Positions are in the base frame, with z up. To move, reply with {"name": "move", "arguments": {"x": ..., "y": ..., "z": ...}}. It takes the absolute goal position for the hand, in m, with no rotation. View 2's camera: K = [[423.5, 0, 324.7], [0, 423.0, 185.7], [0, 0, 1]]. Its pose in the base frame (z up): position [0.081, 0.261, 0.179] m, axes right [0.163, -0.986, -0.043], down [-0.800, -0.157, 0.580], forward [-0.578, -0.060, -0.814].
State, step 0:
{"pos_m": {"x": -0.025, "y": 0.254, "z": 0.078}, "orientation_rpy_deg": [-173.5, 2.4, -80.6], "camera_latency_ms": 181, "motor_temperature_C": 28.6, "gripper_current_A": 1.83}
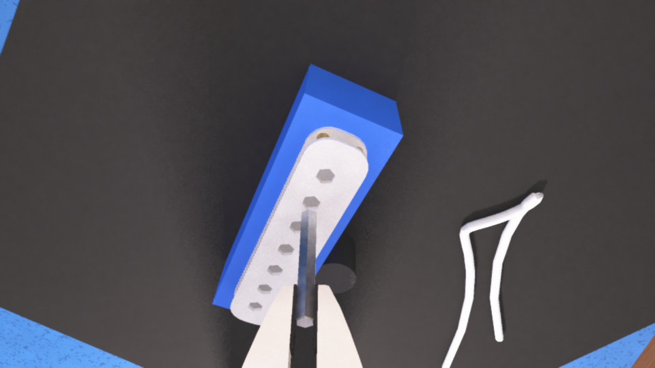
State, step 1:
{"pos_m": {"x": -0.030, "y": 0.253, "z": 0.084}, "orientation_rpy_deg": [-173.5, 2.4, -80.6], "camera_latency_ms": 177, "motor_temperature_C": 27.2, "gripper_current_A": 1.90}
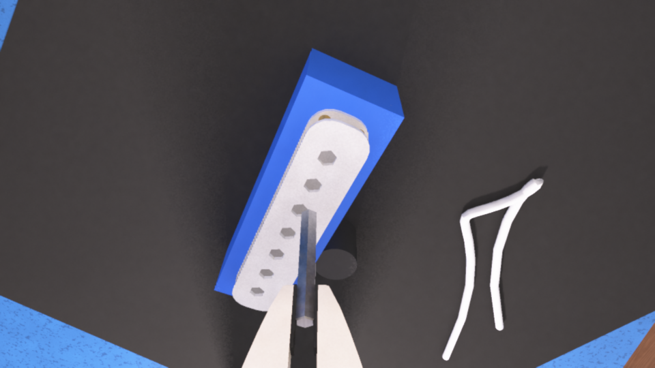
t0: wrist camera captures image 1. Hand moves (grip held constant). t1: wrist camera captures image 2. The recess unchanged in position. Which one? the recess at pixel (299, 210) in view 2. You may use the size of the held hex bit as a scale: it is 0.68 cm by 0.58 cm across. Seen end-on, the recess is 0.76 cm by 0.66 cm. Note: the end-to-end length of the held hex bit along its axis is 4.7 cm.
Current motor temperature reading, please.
27.2 C
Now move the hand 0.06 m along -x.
{"name": "move", "arguments": {"x": -0.090, "y": 0.253, "z": 0.084}}
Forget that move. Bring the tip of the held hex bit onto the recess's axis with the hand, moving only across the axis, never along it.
{"name": "move", "arguments": {"x": -0.035, "y": 0.257, "z": 0.084}}
